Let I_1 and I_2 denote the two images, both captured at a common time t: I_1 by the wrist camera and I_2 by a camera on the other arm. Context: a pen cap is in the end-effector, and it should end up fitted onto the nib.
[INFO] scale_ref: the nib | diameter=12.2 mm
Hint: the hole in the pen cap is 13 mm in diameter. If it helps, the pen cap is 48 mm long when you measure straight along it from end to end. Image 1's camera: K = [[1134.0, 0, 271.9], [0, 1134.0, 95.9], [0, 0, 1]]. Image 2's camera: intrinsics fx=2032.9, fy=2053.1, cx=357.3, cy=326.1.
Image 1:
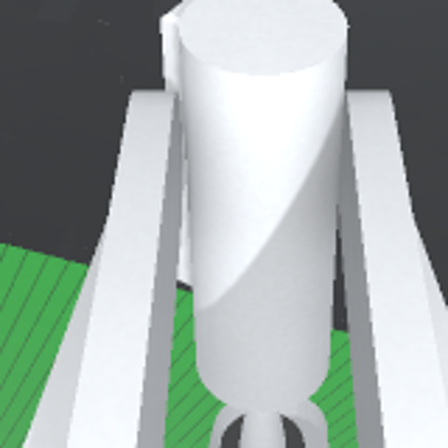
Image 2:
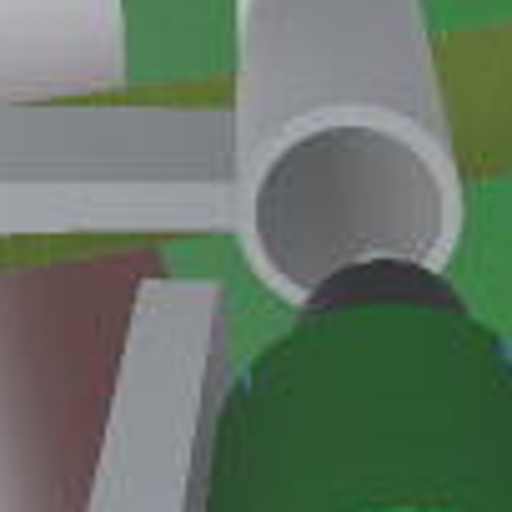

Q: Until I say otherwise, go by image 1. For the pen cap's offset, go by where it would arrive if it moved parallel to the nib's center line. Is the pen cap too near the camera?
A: Yes
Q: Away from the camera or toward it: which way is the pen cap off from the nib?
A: toward
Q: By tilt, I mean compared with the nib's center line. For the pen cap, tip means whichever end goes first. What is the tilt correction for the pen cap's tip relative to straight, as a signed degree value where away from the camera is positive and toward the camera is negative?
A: -1.7°
